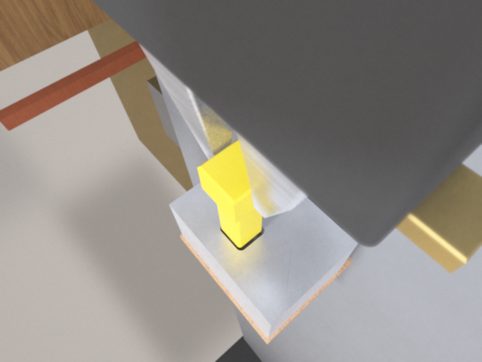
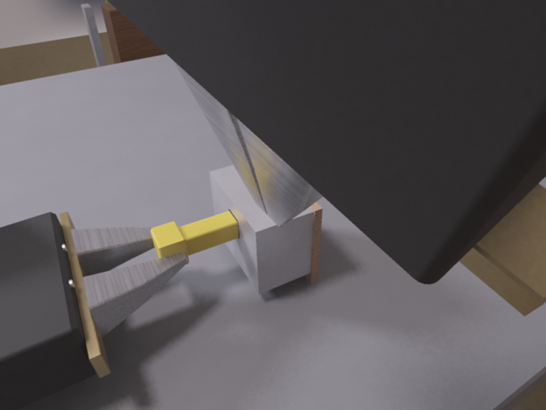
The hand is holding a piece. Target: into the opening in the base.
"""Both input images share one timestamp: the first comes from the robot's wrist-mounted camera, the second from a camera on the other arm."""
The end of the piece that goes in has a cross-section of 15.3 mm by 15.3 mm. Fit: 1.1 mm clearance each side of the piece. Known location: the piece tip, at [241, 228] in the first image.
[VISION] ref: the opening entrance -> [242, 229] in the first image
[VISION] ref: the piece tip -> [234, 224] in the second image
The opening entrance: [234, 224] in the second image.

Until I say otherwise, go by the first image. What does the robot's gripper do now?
It's lined up and straight, so guide it straight in.
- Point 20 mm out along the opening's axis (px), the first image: [241, 211]
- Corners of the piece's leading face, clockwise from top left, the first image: [221, 227], [242, 210], [261, 229], [239, 247]
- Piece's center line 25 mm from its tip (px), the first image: [239, 205]
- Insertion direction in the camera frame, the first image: [0.03, 0.52, 0.85]
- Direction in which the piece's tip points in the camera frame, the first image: [0.03, 0.52, 0.85]
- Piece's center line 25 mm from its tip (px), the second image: [200, 235]
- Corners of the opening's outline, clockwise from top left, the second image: [228, 207], [238, 221], [239, 240], [230, 226]
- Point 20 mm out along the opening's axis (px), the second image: [207, 233]
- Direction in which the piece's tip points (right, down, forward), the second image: [0.88, -0.29, 0.36]
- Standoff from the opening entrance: 0.2 mm
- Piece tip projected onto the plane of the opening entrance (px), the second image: [234, 224]
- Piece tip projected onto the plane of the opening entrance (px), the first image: [241, 228]
